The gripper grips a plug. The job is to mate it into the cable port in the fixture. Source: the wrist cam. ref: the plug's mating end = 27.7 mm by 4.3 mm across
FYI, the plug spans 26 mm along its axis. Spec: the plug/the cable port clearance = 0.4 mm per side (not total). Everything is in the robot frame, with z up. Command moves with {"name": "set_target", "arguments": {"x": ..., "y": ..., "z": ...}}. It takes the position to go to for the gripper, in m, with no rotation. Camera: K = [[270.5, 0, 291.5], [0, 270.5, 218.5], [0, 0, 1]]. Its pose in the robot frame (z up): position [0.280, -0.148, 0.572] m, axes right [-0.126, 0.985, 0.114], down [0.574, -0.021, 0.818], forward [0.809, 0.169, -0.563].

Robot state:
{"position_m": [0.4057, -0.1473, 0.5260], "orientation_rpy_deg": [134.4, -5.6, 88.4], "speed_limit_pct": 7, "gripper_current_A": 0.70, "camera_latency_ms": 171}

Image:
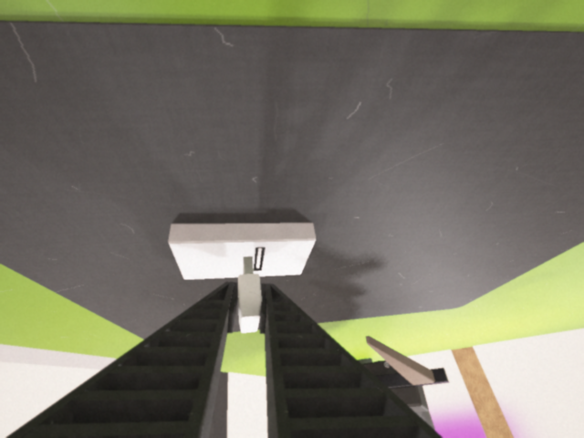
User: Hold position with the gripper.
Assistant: {"name": "set_target", "arguments": {"x": 0.4057, "y": -0.1473, "z": 0.5260}}
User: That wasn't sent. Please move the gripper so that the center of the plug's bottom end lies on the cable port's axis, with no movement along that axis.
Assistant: {"name": "set_target", "arguments": {"x": 0.4136, "y": -0.1410, "z": 0.5260}}
